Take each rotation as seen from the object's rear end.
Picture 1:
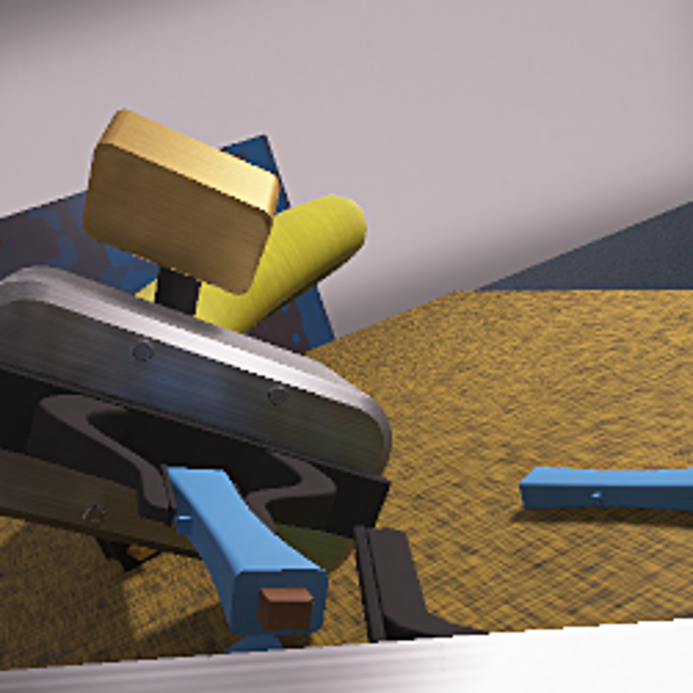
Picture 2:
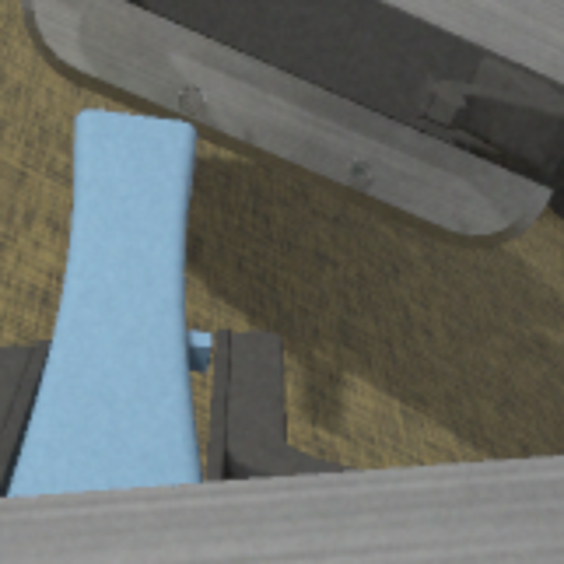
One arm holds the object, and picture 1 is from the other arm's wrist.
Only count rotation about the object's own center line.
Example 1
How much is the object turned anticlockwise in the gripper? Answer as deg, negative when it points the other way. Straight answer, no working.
-12
